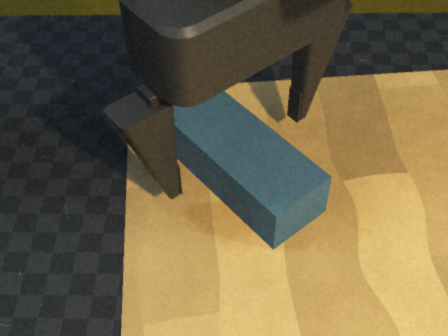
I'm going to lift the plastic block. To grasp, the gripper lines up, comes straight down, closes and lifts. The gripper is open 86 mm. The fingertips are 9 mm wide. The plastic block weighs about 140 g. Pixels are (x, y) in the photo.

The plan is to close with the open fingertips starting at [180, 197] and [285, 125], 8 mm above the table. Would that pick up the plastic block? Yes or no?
Yes
